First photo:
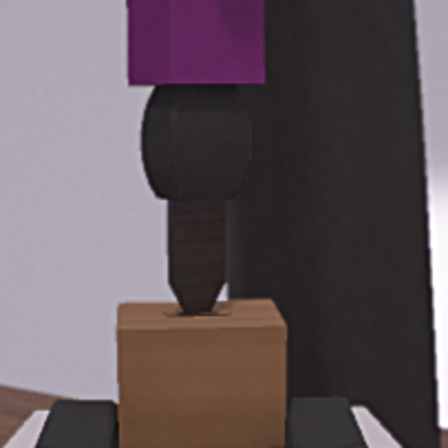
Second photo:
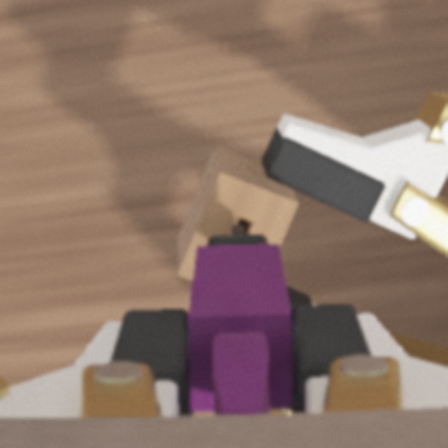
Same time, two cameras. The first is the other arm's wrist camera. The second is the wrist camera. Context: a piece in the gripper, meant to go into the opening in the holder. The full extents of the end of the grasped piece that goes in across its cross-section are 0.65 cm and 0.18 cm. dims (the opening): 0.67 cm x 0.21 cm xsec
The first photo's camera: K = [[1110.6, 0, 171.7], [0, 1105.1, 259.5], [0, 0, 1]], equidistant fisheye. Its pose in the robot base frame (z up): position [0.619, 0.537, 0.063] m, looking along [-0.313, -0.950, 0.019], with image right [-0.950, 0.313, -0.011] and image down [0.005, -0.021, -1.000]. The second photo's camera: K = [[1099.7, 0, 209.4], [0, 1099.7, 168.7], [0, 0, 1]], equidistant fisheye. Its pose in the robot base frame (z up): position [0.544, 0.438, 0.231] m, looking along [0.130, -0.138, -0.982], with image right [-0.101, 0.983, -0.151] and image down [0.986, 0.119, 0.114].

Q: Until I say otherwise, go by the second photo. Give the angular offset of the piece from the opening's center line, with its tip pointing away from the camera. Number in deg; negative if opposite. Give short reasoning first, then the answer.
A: Tip at (237, 239)
50 mm back along its center line: (240, 343)
If it were straight, that would be at (259, 351)
The difference has a component of 11.2 px closer to the camera
At about 8.03 px/mm, that's 11.2 / 8.03 = 1.4 mm
Its rear end leans asin(1.4 / 50) = 2° that way, so its tip points farther from the camera
=> 2
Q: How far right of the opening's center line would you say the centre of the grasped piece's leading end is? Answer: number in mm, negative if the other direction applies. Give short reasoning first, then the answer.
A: Tip at (237, 239), opening at (237, 239)
Gap along the axis ≈ 0.2 mm
Pushed straight in, it lands at (237, 239)
Its miss has a component of 0.5 px left
Scale that way ≈ 6.26 px/mm
Offset = 0.5 / 6.26 = 0.1 mm
=> -0.1
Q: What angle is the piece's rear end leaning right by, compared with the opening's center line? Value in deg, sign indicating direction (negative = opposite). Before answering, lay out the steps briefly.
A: Tip at (237, 239)
50 mm back along its center line: (240, 343)
If it were straight, that would be at (259, 351)
The difference has a component of 17.7 px left
At about 8.64 px/mm, that's 17.7 / 8.64 = 2.0 mm
Its rear end leans asin(2.0 / 50) = 2° that way, so its tip points right
=> -2
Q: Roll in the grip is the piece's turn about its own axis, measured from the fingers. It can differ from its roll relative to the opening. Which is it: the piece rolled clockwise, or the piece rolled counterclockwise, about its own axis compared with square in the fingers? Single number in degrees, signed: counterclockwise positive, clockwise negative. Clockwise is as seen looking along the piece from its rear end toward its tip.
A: 0
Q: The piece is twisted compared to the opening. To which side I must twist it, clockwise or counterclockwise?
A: Clockwise
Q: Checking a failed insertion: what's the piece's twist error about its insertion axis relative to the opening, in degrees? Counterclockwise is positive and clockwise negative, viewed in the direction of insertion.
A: 24°
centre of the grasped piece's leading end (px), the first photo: (197, 312)
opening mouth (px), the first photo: (198, 313)
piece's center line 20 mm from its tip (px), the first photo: (195, 133)
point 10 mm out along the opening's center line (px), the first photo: (197, 225)
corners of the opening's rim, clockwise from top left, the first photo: (167, 312), (227, 311), (228, 315), (168, 316)
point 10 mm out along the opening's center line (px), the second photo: (241, 256)
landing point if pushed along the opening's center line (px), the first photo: (197, 313)
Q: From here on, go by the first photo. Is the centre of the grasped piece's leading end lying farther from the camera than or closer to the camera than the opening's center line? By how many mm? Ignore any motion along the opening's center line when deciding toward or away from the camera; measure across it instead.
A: 0.1 mm farther
